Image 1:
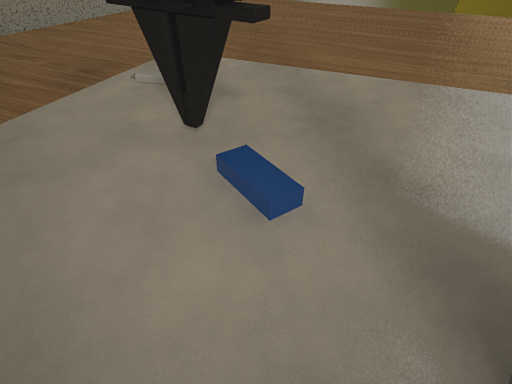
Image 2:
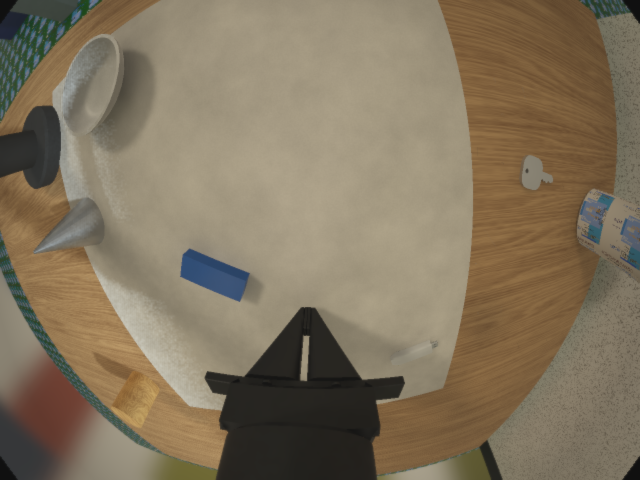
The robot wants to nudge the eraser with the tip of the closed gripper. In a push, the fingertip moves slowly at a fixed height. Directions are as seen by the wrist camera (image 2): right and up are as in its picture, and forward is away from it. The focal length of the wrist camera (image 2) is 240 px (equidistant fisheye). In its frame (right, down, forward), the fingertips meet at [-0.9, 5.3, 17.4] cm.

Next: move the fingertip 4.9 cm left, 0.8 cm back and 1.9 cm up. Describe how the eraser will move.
It slides along with almost no turn.
